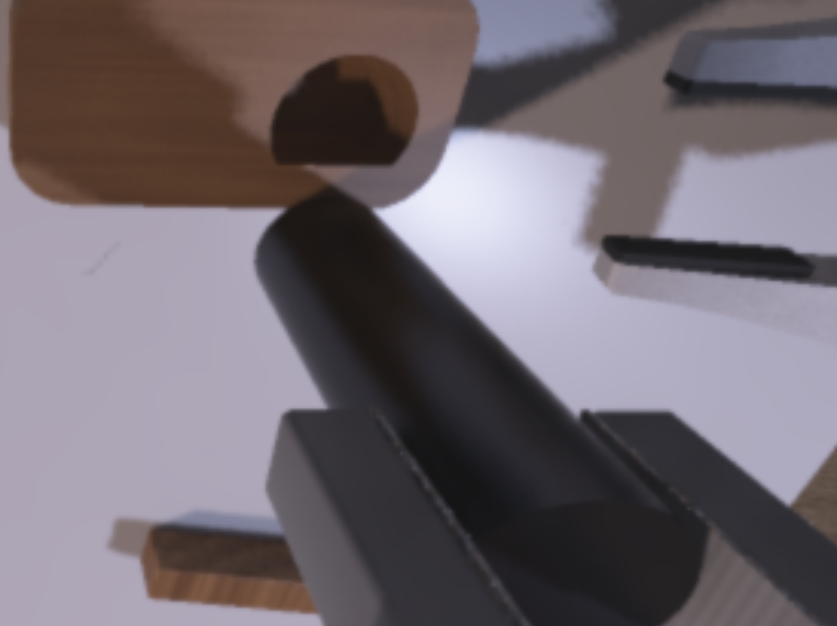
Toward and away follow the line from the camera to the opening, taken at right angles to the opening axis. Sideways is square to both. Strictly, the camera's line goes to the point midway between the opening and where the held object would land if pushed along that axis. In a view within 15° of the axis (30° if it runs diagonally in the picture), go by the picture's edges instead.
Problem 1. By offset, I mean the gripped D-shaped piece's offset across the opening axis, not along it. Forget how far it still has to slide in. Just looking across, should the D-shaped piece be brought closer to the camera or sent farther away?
closer
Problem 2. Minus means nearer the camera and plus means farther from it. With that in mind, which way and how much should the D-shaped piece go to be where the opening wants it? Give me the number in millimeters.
-17 mm
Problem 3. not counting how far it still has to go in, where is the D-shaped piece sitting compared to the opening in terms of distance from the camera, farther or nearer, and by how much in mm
farther, 17 mm
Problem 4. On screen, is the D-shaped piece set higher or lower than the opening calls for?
lower
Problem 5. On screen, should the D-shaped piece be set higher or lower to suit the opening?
higher
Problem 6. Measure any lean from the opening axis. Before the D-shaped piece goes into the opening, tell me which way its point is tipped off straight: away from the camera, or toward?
Away
